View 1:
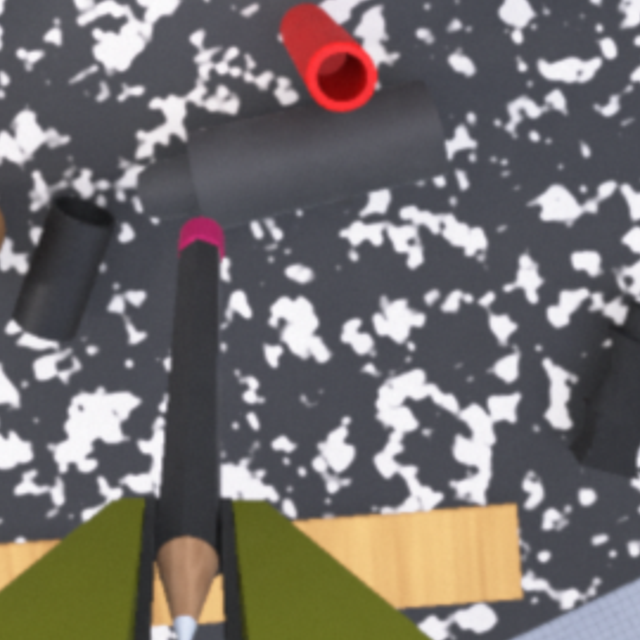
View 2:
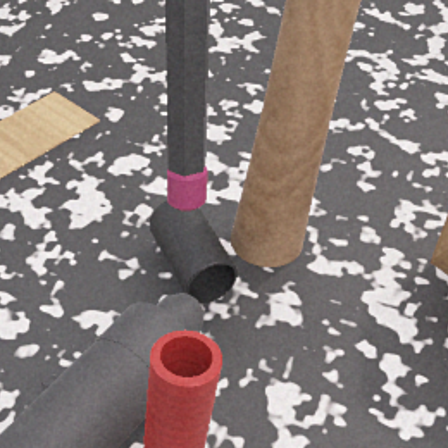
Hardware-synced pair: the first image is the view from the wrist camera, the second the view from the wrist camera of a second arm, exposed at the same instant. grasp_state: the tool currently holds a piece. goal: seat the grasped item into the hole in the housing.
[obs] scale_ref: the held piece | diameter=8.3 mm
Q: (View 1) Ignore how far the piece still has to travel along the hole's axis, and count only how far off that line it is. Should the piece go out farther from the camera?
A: No
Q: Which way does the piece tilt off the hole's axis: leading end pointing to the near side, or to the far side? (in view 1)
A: Near side
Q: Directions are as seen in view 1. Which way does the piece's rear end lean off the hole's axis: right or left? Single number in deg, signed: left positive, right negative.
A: 3.8
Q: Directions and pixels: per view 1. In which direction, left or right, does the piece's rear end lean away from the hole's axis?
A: Left
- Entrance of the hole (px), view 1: [342, 77]
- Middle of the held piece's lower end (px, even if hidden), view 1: [201, 234]
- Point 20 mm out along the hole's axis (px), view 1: [359, 100]
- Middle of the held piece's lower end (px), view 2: [187, 202]
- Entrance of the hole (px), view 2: [186, 356]
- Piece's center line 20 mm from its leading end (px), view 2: [187, 111]
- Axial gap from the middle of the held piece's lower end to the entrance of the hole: 2.3 mm
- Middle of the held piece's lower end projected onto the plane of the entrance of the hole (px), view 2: [186, 211]
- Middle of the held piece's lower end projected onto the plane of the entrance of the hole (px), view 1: [201, 230]
